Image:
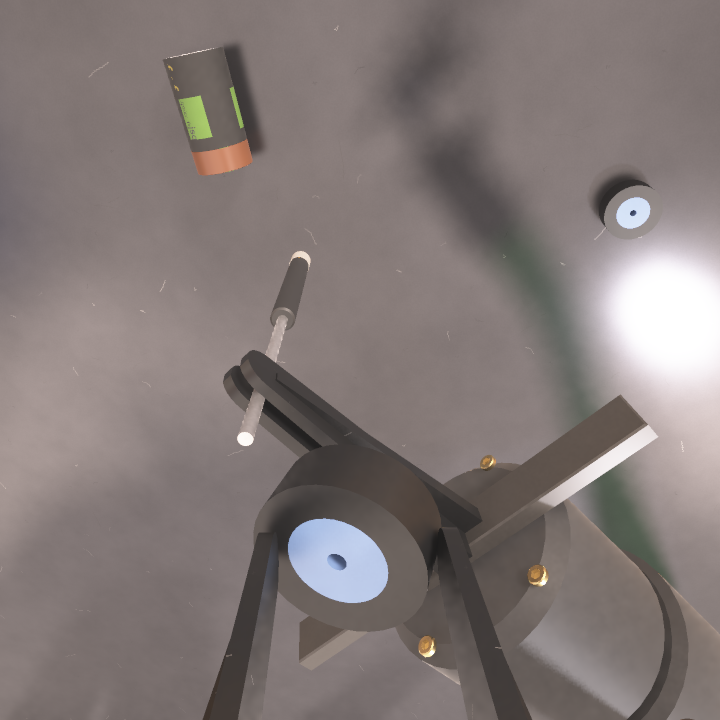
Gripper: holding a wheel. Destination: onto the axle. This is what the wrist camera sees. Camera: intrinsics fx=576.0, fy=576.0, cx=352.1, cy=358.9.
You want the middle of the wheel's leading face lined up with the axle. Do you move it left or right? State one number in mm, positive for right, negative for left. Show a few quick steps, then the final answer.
Leading end at (359, 513), axle at (245, 439)
Gap along the axis ≈ 5.3 mm
Pushed straight on, it lands at (359, 496)
Its miss has a component of 120.4 px right
Scale that way ≈ 5.14 px/mm
Offset = 120.4 / 5.14 = 23.4 mm
=> -23.4
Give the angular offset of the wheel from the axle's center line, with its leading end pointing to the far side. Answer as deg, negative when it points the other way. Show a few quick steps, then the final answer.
If it were straight, the wheel would be seen about 39° from end-on
It's seen about 43° from end-on
Its back end leans 43 - 39 = 4° to the far side, so its leading end points to the near side
=> -4
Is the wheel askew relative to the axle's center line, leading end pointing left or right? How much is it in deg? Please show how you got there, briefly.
Leading end at (359, 513)
10 mm back along its center line: (342, 549)
If it were straight, that would be at (360, 550)
The difference has a component of 17.5 px left
At about 5.66 px/mm, that's 17.5 / 5.66 = 3.1 mm
Its back end leans asin(3.1 / 10) = 18° that way, so its leading end points right
=> 18 degrees right
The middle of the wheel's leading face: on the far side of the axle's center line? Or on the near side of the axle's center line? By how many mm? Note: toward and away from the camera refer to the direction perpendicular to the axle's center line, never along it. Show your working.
Leading end at (359, 513), axle at (245, 439)
Gap along the axis ≈ 5.3 mm
Pushed straight on, it lands at (359, 496)
Its miss has a component of 43.7 px to the far side
Scale that way ≈ 4.28 px/mm
Offset = 43.7 / 4.28 = 10.2 mm
=> 10.2 mm to the far side
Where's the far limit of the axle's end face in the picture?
(244, 445)
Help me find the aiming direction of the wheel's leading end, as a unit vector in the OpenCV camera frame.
[0.31, -0.40, 0.86]
